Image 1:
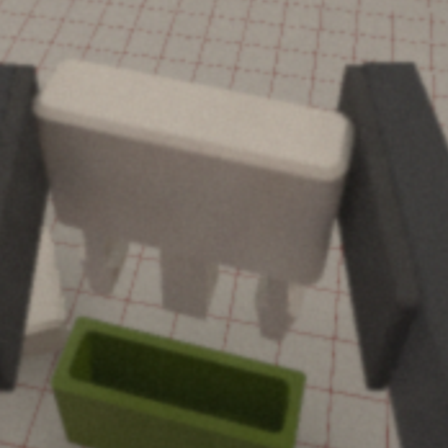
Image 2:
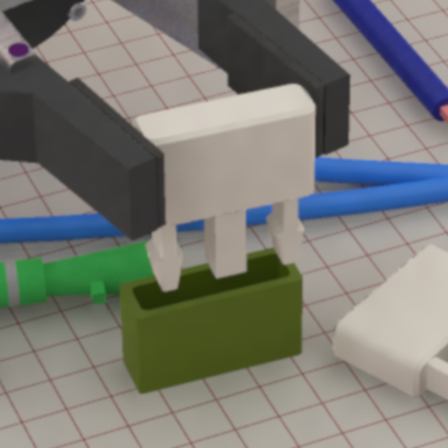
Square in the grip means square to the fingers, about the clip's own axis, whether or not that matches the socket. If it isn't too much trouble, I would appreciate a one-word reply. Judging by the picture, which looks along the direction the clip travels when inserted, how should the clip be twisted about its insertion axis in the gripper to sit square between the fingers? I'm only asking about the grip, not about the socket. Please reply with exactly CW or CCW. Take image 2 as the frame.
CCW
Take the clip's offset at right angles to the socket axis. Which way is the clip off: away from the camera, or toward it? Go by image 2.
toward
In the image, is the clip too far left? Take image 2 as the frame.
No
